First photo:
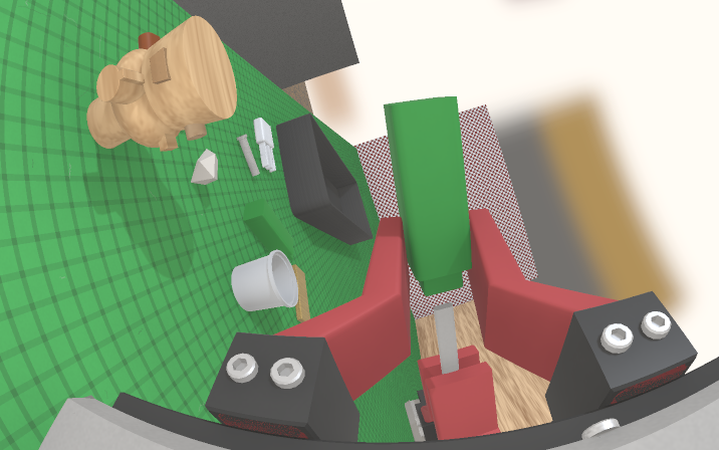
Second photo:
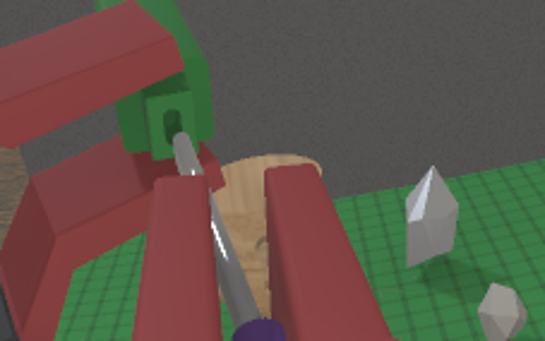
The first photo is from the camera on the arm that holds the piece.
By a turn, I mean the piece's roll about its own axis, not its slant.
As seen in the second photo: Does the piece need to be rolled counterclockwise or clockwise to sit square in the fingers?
Counterclockwise

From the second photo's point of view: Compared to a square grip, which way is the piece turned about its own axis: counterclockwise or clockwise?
Clockwise
